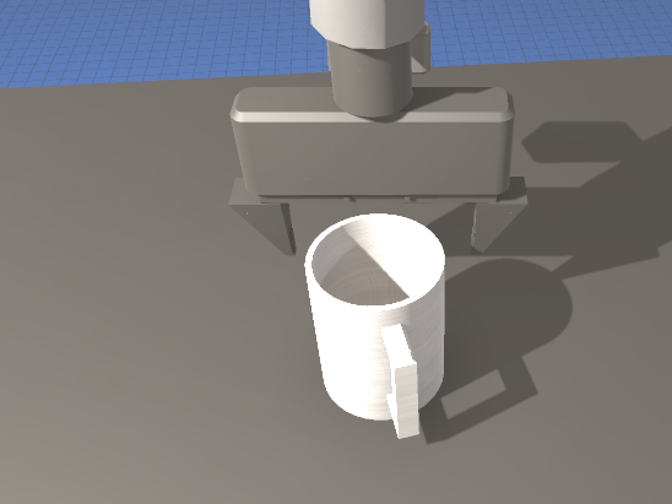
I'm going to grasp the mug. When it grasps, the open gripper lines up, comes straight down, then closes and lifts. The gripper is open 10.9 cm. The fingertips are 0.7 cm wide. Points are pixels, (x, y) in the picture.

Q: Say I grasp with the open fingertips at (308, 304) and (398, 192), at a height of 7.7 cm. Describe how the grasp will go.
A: A finger hits the mug on the way in.
